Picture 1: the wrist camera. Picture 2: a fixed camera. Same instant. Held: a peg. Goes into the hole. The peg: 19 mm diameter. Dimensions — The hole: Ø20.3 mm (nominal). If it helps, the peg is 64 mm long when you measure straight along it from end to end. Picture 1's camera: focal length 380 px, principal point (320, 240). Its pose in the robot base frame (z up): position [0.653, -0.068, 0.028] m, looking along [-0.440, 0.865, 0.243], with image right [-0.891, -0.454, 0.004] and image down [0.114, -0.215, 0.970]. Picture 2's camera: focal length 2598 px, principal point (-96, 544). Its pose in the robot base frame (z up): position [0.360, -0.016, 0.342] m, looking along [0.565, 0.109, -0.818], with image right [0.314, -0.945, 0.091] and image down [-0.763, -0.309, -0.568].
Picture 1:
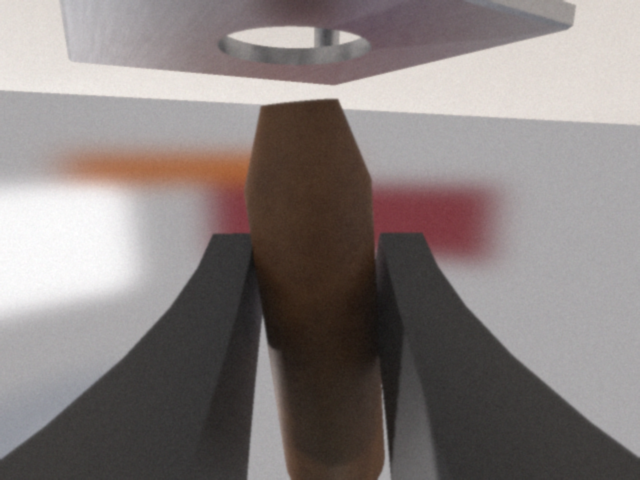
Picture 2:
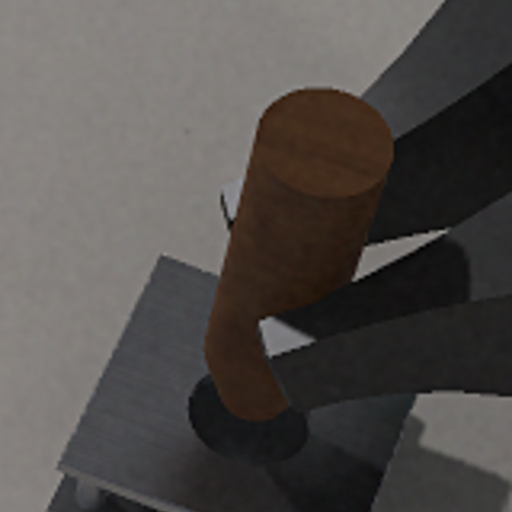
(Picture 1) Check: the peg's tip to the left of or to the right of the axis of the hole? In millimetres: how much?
0.5 mm right
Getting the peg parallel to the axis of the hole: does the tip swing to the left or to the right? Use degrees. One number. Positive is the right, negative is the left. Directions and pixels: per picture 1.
5
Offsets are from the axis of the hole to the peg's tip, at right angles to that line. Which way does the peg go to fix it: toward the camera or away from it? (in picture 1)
Toward the camera, 0.9 mm.
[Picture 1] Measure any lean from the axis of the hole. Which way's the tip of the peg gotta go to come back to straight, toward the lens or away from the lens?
Away
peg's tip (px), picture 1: (299, 102)
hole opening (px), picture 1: (295, 49)
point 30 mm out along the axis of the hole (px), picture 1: (298, 262)
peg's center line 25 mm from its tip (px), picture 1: (316, 266)
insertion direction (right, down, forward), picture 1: [0.00, -0.97, -0.24]
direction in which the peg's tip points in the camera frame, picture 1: [-0.09, -0.95, -0.31]
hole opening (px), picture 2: (249, 414)
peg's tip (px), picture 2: (253, 392)
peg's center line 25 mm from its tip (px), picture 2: (279, 302)
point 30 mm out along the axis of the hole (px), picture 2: (289, 294)
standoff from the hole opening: 6.6 mm
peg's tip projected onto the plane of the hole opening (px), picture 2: (245, 417)
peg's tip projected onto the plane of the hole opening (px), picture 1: (298, 51)
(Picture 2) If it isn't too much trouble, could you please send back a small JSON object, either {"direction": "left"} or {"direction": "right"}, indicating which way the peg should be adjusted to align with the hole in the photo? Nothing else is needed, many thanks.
{"direction": "right"}
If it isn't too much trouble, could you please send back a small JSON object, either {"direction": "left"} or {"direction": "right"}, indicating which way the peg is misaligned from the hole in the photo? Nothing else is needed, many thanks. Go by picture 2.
{"direction": "left"}
